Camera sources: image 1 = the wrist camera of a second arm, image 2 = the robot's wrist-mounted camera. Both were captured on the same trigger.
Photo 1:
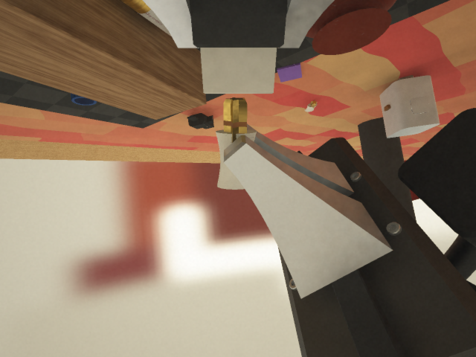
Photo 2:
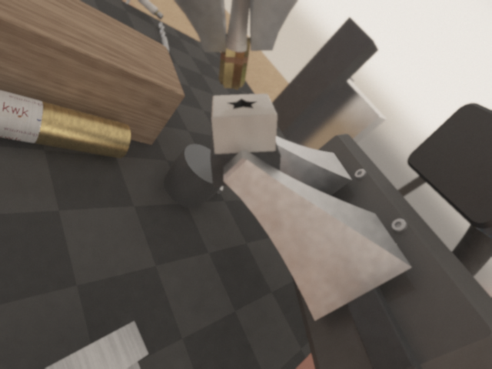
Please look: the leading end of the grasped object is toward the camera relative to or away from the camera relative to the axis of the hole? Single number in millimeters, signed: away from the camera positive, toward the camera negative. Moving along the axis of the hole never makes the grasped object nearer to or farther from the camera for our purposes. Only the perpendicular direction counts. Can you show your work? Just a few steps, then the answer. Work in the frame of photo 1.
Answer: Photo 1: tip at (236, 98), hole at (238, 84)
Photo 2: tip at (231, 86), hole at (242, 103)
Let g be the gap along the axis, d the offset away from photo 1's camera, and s the offset to the right in photo 1
s ≈ -0.7 mm
In photo 1 it looks 4.3 mm out along the axis: 0.97 g - 0.26 d = 4.3
In photo 2 it looks -3.3 mm across the axis (right is positive): -1.0 d + 0.05 s = -3.3
Solving: g = 5.3 mm, d = 3.3 mm
Final answer: 3.3
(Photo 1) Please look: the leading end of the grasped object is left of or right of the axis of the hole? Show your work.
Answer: Tip at (236, 98), hole at (238, 84)
Gap along the axis ≈ 5.4 mm
Pushed straight in, it lands at (236, 82)
Its miss has a component of 2.2 px left
Scale that way ≈ 3.2 px/mm
Offset = 2.2 / 3.2 = 0.7 mm
Final answer: left
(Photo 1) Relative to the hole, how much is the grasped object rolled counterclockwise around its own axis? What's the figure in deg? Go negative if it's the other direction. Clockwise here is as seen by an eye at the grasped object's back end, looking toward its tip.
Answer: -3
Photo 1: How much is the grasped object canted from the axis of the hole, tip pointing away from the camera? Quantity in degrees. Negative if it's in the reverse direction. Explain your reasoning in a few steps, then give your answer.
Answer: Tip at (236, 98)
30 mm back along its center line: (235, 181)
If it were straight, that would be at (236, 174)
The difference has a component of 7.3 px toward the camera
At about 1.47 px/mm, that's 7.3 / 1.47 = 5.0 mm
Its back end leans asin(5.0 / 30) = 10° that way, so its tip points away from the camera
Final answer: 10
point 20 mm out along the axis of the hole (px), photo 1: (238, 143)
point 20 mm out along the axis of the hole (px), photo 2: (240, 32)
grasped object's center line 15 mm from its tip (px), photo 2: (237, 31)
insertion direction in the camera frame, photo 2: [0.02, 0.82, 0.57]
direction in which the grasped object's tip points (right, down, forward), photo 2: [-0.15, 0.82, 0.55]
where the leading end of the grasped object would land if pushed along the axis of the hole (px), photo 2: (232, 103)
